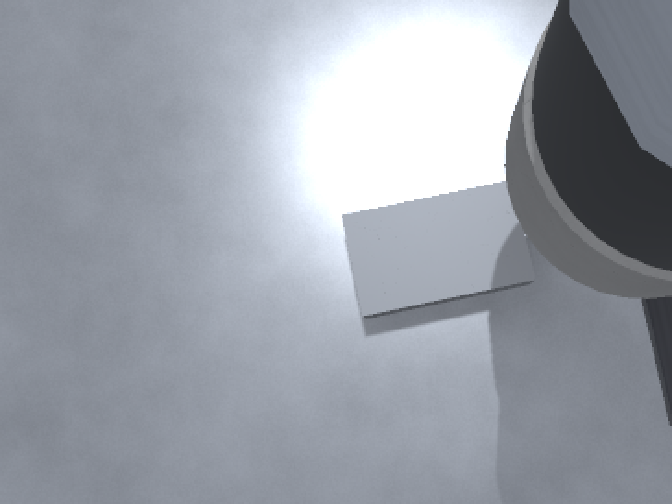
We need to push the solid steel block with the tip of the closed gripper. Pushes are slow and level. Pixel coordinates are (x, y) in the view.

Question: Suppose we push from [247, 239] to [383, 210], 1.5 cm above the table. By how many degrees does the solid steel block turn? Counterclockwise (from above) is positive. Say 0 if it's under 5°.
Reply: -11

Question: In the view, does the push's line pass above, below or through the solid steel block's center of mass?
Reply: Above it

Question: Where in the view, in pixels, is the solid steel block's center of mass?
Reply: [437, 250]

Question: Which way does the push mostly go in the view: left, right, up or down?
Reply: right
